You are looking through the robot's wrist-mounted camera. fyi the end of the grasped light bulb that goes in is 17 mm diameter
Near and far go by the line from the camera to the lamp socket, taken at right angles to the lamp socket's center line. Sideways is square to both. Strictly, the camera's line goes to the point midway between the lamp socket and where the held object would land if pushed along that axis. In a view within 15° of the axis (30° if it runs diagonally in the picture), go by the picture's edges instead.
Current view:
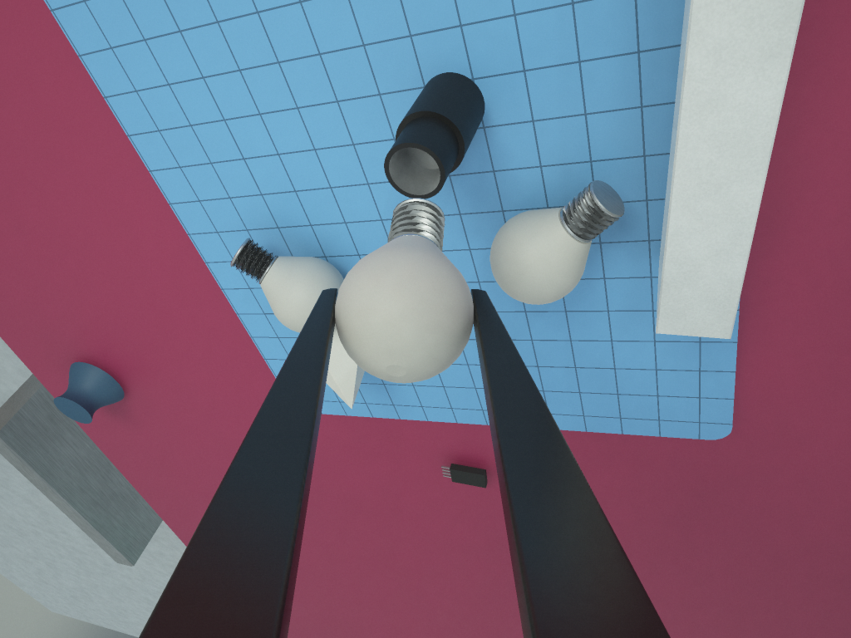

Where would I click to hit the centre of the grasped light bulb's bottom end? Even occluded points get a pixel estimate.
[419, 217]
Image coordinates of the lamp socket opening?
[414, 172]
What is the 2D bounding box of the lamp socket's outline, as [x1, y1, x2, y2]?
[388, 147, 440, 195]
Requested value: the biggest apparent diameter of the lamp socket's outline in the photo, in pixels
54 px
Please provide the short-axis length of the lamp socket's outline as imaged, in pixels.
44 px
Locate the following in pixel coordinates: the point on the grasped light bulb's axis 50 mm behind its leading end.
[399, 345]
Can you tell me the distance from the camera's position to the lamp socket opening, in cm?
21.0 cm
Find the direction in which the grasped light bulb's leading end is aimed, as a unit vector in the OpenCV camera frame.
[0.10, -0.78, 0.62]
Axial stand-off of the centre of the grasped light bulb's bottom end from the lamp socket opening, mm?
16 mm
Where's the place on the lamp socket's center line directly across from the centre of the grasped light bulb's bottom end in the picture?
[399, 198]
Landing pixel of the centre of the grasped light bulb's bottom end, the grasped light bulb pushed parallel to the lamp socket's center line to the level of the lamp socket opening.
[433, 189]
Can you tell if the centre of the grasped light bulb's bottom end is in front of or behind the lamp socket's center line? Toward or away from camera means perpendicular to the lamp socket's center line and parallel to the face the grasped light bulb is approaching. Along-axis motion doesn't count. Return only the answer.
Behind
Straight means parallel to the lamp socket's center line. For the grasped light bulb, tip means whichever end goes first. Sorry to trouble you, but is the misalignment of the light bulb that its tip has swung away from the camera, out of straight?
No
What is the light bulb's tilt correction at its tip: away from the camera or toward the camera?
The tip needs 2° away from the camera.
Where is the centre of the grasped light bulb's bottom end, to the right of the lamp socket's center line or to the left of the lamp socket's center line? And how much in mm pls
Right, 8 mm
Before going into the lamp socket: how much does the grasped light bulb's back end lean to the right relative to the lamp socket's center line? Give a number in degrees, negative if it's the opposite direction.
13
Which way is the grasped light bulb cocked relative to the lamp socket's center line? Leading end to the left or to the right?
Left
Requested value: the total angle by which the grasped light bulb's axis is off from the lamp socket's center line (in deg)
13°
